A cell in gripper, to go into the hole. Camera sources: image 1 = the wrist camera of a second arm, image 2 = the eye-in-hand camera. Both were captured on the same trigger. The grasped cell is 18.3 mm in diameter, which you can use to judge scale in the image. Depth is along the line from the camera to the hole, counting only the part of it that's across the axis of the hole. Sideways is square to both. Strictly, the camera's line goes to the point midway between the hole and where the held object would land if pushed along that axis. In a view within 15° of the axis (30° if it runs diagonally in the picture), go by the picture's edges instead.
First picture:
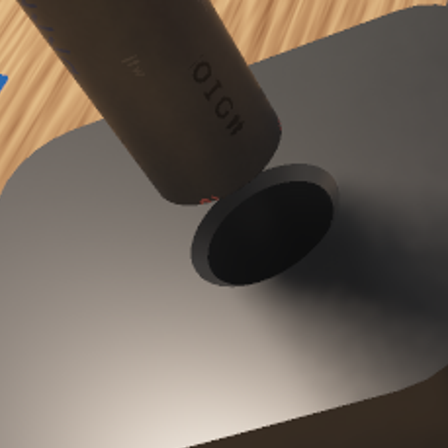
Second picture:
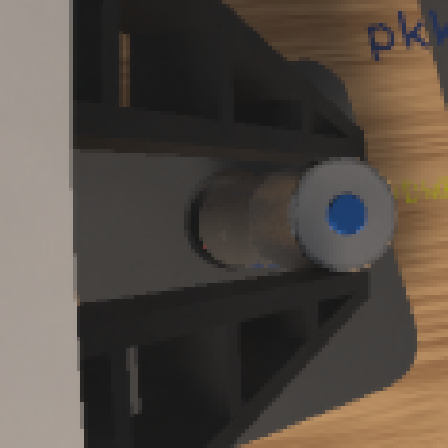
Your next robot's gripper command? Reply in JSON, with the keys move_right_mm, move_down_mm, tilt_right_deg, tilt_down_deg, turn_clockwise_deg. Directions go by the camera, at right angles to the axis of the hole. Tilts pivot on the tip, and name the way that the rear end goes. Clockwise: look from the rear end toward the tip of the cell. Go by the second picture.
{"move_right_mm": 1.3, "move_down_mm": -1.0, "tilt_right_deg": -1, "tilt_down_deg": 2, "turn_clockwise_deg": 0}
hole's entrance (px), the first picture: (263, 223)
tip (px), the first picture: (219, 155)
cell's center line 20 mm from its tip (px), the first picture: (134, 27)
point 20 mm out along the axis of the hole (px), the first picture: (185, 109)
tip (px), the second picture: (238, 224)
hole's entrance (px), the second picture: (232, 219)
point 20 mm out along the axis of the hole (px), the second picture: (255, 219)
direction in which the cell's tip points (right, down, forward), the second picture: [-0.41, 0.03, 0.91]
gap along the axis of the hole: 11.2 mm
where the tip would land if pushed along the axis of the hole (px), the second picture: (226, 224)
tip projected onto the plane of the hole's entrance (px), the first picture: (260, 216)
